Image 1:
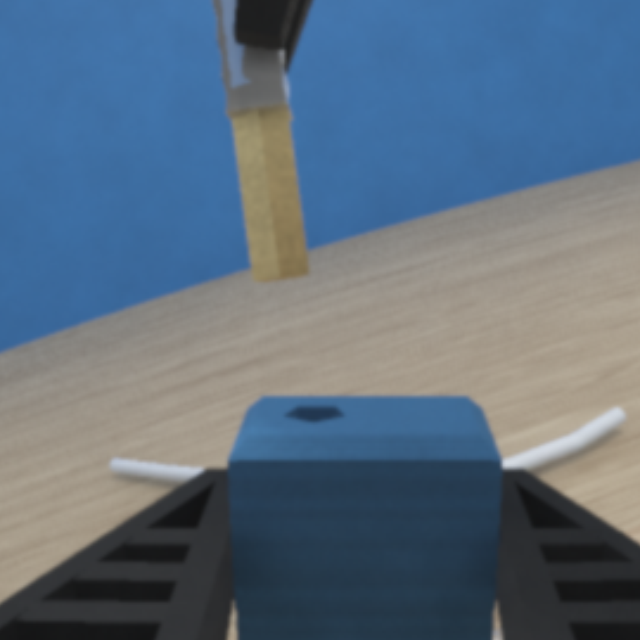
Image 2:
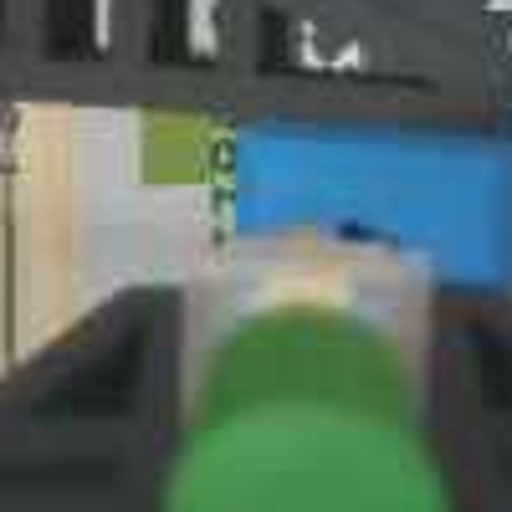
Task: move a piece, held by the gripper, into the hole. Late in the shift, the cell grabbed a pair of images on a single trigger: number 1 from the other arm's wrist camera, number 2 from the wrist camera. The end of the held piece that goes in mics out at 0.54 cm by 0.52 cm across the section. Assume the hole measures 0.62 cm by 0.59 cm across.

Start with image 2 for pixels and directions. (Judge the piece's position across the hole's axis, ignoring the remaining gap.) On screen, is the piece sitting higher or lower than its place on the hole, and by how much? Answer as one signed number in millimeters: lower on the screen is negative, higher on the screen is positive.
+3.0 mm
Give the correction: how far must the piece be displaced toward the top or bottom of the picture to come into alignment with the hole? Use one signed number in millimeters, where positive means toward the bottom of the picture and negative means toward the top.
+3.0 mm
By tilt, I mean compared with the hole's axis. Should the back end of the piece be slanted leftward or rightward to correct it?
It should be slanted leftward.
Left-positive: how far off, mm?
0.9 mm
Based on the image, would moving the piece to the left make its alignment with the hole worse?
Yes
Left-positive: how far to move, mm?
-0.9 mm
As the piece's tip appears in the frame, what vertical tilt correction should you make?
Tip tilted up
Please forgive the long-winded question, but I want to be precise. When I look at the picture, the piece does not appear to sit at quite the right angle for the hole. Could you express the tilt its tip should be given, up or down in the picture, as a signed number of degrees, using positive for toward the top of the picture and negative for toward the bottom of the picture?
+6.9°
